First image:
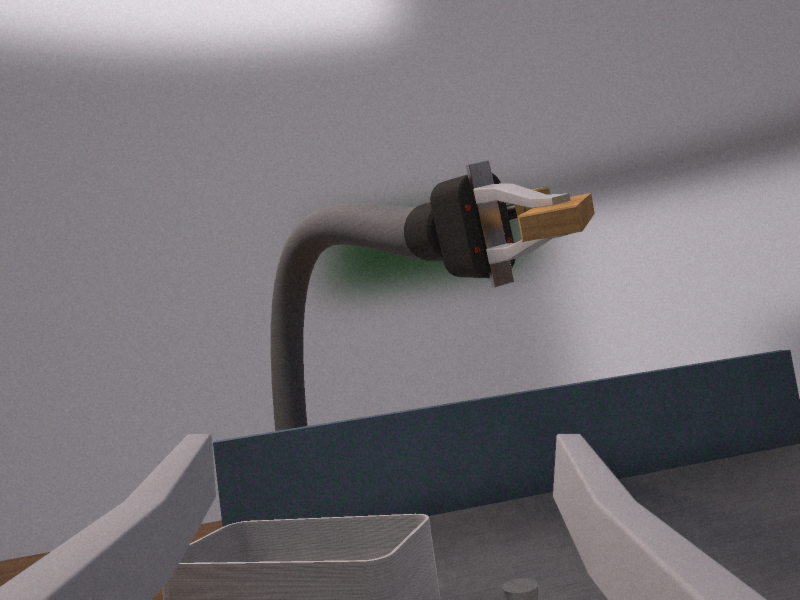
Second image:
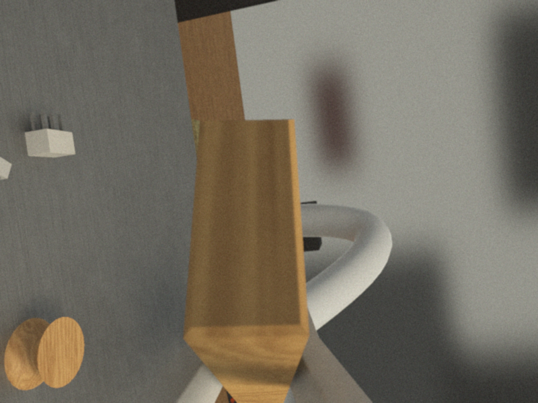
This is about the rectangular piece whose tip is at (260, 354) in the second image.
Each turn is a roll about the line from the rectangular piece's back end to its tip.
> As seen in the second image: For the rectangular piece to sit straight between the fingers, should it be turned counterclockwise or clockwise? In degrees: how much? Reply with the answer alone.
1 degree clockwise
